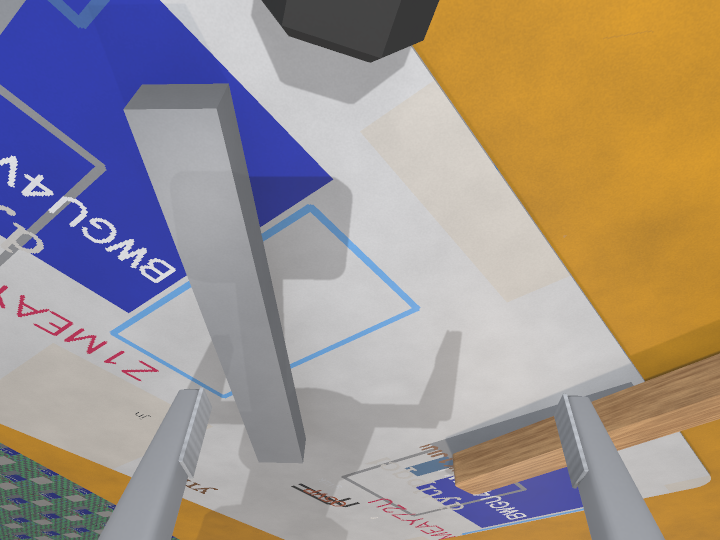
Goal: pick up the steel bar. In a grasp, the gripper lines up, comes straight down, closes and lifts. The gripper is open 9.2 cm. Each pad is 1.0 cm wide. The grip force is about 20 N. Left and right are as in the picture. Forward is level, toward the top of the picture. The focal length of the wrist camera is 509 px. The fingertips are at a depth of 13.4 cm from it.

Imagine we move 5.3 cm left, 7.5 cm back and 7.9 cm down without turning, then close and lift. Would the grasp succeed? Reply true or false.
true

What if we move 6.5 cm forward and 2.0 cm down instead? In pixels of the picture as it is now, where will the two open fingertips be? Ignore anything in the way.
(164, 141) and (625, 140)

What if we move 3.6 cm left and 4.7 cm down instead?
(136, 270) and (412, 272)

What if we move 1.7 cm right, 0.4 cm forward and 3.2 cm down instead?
(285, 300) and (592, 303)

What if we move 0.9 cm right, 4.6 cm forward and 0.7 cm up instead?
(194, 305) and (683, 310)

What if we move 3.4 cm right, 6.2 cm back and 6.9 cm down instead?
(350, 336) and (558, 339)

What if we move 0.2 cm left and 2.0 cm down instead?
(217, 337) and (533, 341)
